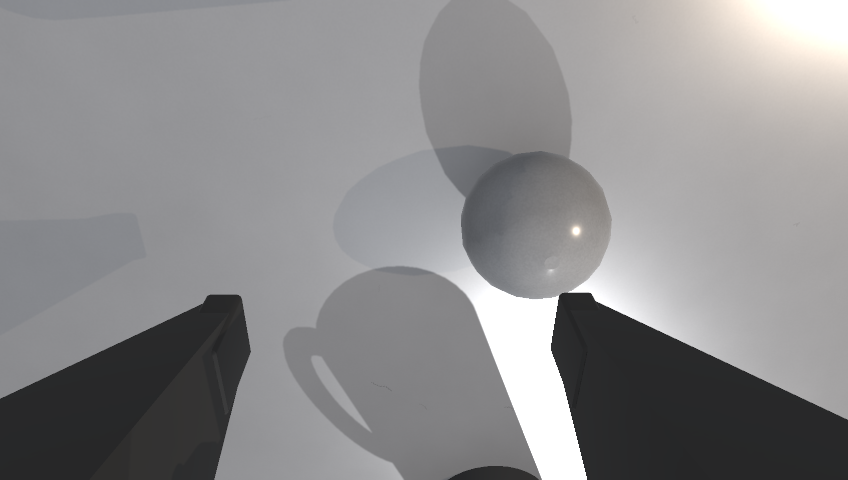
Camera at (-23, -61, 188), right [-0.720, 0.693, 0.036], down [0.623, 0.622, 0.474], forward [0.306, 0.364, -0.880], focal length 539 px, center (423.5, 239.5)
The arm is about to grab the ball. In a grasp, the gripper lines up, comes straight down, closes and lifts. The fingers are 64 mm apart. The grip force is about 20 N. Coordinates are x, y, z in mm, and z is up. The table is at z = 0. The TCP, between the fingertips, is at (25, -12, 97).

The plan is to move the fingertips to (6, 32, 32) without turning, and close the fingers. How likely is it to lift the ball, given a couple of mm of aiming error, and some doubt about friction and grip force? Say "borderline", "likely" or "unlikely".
borderline
